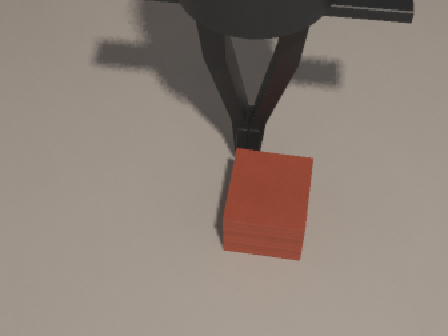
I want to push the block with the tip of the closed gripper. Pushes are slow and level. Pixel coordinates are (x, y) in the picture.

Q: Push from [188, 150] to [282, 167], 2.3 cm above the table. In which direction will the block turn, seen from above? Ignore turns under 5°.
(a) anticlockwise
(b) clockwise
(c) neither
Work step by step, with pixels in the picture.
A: In the picture, it goes mostly right.
The center of mass is at [268, 204]. Projected to the push's height, it's at [269, 194].
The push's line passes above the center of mass.
Pushing right, above the center of mass, turns it clockwise.
Answer: b
